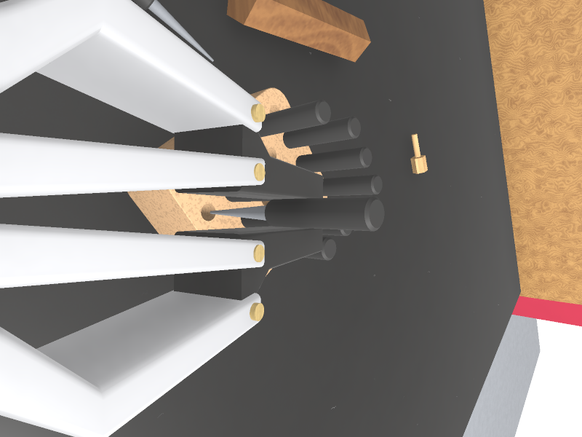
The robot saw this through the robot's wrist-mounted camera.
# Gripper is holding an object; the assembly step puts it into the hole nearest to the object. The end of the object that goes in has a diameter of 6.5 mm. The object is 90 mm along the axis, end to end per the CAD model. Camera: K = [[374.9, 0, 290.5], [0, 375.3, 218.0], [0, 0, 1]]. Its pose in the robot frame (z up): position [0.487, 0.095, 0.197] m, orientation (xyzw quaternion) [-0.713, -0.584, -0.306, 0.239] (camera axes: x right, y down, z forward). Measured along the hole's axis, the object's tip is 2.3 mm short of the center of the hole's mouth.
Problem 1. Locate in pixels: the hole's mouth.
(208, 212)
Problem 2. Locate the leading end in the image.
(211, 212)
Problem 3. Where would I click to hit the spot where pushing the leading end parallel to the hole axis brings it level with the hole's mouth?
(208, 212)
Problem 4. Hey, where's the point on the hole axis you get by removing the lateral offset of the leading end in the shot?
(211, 212)
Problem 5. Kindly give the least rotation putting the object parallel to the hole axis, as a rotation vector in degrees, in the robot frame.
[0, 0, 0]
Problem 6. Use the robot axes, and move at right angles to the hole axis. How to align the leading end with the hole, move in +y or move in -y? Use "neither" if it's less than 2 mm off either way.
neither
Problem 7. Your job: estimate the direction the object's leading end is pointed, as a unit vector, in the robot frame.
[0.00, 0.00, -1.00]
